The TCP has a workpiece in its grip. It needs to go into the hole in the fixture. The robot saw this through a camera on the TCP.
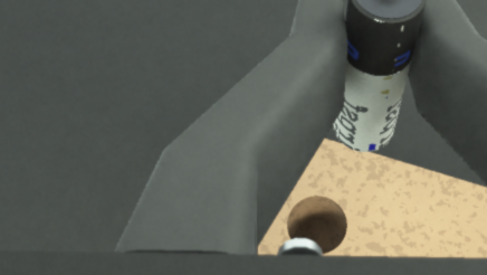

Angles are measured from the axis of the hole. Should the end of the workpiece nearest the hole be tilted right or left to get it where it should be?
right
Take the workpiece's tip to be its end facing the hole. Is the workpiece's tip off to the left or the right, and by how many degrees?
The left, 3°
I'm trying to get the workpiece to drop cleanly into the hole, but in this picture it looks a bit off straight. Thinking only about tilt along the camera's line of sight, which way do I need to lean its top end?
Toward the camera
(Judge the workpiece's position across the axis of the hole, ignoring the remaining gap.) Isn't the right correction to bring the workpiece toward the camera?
Yes
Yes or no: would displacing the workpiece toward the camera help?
Yes
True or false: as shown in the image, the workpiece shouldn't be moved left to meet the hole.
False
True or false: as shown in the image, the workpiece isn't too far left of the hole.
True
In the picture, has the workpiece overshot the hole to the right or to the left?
It has overshot to the right.
